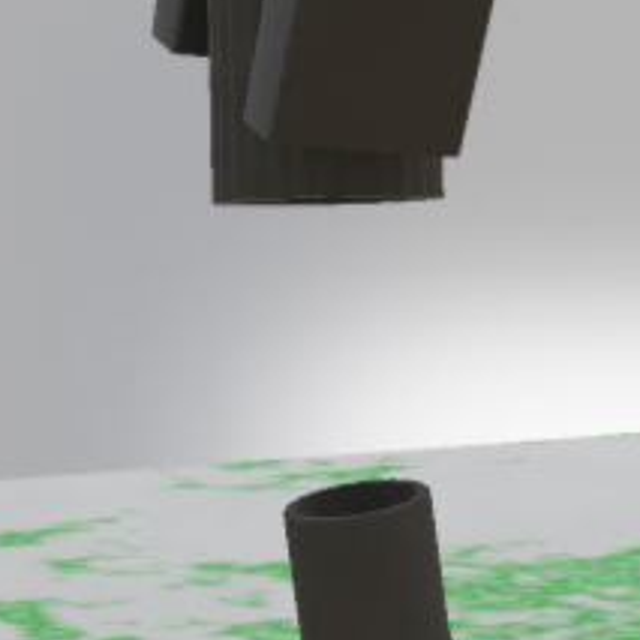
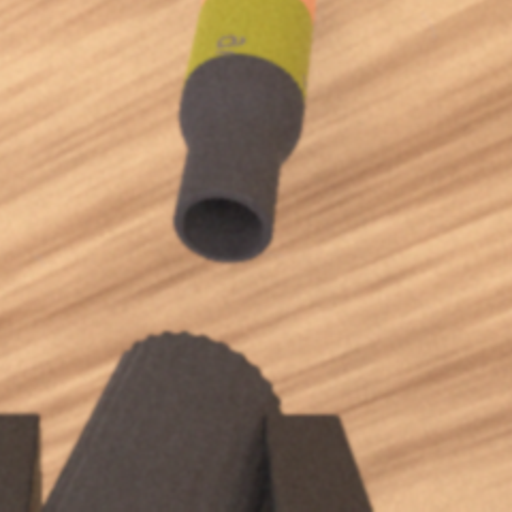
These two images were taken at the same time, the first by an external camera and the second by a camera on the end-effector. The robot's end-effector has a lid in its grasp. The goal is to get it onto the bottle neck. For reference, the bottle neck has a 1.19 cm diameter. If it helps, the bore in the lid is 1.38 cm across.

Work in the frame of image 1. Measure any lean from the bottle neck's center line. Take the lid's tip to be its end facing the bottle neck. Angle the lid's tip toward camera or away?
away
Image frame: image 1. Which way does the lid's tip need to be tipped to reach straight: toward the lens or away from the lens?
Away from the lens, by 12°.
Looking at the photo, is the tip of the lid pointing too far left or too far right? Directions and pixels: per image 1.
It's pointing too far left.
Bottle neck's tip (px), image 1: (356, 498)
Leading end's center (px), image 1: (329, 201)
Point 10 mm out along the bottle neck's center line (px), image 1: (340, 382)
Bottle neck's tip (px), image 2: (222, 228)
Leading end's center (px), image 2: (197, 406)
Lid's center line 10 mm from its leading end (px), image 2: (166, 481)
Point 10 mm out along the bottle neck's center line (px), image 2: (211, 294)
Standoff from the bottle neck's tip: 25.1 mm
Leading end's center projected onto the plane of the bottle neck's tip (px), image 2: (226, 223)
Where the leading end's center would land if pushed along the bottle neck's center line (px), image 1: (369, 497)
